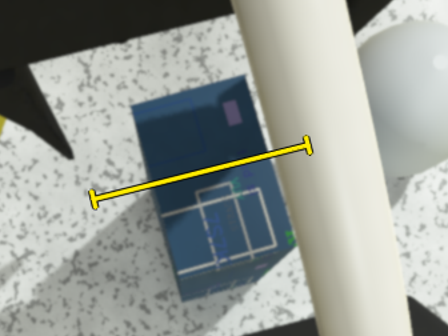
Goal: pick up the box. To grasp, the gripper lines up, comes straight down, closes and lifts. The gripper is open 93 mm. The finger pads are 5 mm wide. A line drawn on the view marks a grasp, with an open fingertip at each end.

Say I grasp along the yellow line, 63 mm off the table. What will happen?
It's held firmly, and lifts cleanly.
